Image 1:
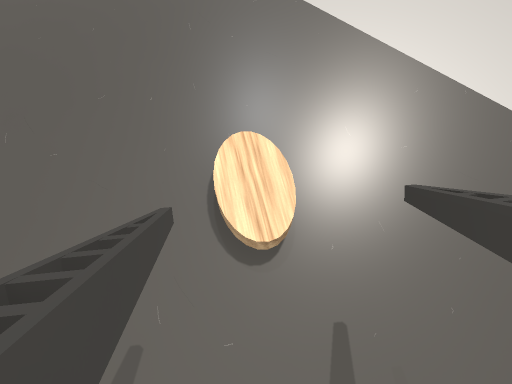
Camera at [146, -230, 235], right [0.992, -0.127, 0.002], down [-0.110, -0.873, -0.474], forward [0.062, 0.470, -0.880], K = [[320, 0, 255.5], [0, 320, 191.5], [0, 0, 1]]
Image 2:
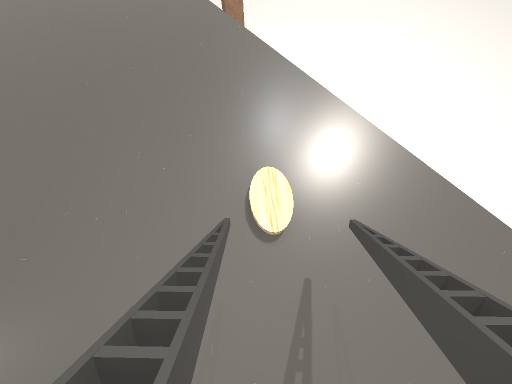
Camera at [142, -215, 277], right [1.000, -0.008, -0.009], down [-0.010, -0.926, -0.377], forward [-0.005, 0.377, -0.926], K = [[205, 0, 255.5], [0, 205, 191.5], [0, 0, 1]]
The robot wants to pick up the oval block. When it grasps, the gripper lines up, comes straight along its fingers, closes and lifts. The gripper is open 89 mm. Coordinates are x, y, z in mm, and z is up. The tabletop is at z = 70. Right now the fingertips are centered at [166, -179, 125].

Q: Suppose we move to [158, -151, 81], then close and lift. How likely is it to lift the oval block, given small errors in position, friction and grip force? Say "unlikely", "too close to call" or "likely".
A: too close to call
